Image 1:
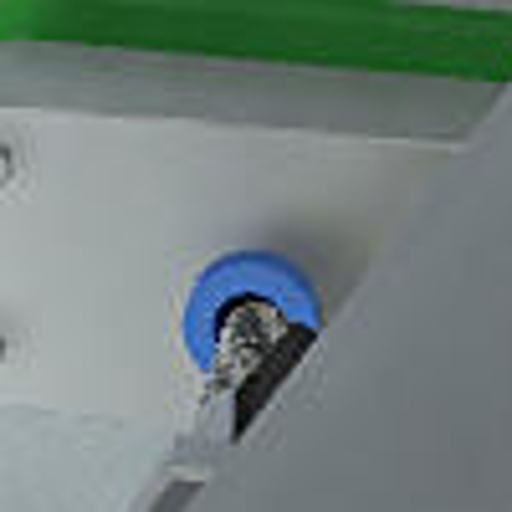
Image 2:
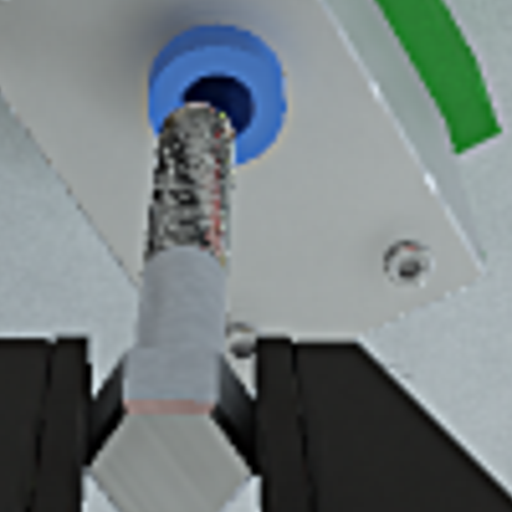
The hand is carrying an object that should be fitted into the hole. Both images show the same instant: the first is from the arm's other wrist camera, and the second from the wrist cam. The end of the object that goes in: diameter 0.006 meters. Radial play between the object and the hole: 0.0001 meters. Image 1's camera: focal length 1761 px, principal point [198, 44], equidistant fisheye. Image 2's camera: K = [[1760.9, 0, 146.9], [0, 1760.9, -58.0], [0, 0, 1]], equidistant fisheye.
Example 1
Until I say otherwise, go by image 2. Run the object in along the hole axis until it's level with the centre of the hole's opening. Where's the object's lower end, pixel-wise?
[195, 103]

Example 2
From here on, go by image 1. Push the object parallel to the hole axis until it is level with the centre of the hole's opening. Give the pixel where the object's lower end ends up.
[265, 315]

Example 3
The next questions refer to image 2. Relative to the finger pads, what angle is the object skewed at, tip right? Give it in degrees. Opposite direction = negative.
3

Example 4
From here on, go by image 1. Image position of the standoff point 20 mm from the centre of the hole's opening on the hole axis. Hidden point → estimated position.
[220, 416]

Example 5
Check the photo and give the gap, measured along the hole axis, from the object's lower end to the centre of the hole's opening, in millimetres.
5.5

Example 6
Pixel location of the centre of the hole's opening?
[249, 328]

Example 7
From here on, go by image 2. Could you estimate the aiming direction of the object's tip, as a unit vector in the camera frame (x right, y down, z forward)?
[0.06, -0.37, 0.93]

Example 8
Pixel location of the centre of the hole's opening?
[217, 108]

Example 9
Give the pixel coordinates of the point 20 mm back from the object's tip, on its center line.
[185, 271]

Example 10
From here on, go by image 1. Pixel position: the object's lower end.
[259, 337]

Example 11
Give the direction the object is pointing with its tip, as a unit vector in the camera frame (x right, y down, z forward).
[0.10, -0.13, 0.99]

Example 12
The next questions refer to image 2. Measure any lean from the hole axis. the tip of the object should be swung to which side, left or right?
left

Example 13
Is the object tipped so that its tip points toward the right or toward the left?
Its tip points toward the right.

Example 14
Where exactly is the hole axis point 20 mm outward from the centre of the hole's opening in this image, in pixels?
[222, 236]

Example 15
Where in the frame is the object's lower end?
[196, 135]

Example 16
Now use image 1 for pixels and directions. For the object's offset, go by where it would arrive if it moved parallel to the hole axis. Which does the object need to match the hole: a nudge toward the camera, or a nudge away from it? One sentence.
It needs a nudge away from the camera.

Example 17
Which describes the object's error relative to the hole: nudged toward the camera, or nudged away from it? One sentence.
It's nudged toward the camera.
